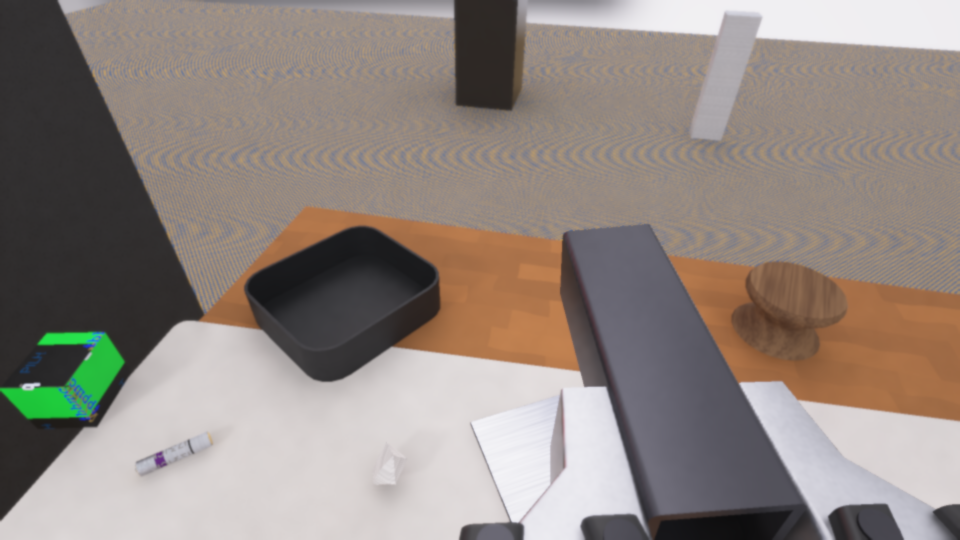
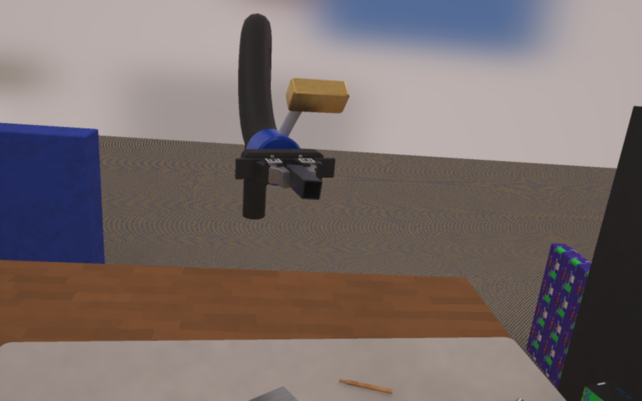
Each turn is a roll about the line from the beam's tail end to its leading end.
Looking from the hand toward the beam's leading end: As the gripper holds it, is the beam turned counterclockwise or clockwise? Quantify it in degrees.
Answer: 5° counterclockwise

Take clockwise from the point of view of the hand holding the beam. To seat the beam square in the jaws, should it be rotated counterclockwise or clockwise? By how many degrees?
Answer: 5° clockwise

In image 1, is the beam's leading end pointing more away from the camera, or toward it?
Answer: away
